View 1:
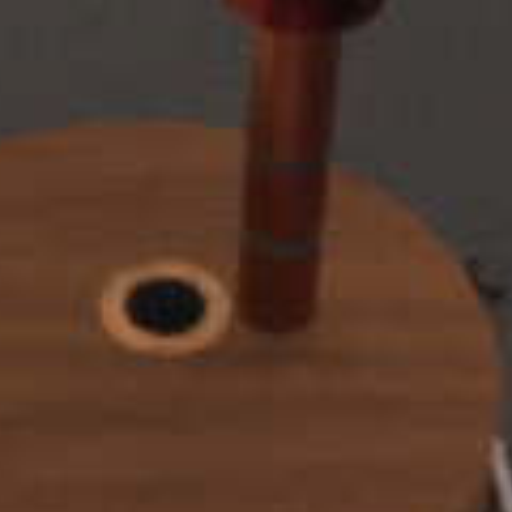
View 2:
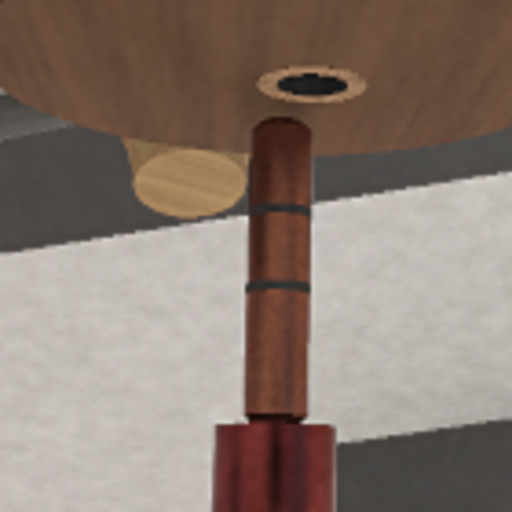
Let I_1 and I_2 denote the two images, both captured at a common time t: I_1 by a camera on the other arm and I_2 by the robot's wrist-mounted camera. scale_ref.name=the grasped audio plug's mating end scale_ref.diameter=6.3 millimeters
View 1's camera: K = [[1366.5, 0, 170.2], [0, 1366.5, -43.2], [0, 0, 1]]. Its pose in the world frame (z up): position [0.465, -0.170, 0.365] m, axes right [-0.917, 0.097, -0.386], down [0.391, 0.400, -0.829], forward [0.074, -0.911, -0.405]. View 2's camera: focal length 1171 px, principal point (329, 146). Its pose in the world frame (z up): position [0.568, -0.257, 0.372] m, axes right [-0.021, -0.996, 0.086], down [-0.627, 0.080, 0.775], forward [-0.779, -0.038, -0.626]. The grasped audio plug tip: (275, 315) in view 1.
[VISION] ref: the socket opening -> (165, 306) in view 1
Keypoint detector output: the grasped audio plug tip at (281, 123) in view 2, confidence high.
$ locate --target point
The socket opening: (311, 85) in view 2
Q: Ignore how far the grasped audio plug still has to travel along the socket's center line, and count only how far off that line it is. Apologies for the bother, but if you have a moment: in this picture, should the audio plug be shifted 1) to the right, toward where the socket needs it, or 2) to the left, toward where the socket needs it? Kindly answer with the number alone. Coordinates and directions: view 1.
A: 2

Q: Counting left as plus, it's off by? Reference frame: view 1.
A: -9 mm

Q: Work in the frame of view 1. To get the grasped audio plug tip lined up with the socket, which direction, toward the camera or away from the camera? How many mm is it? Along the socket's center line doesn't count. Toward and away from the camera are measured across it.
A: away, 2 mm

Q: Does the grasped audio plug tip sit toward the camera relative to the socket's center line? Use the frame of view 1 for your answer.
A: yes

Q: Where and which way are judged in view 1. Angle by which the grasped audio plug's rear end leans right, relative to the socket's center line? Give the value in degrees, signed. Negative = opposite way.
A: 0
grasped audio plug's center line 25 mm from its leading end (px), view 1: (295, 50)
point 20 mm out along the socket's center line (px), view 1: (170, 103)
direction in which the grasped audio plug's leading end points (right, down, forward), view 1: [-0.02, 0.87, 0.49]
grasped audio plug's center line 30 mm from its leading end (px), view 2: (275, 425)
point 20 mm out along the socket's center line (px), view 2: (309, 294)
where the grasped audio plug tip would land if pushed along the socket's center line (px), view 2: (282, 110)
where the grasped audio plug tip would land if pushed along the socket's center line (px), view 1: (274, 327)
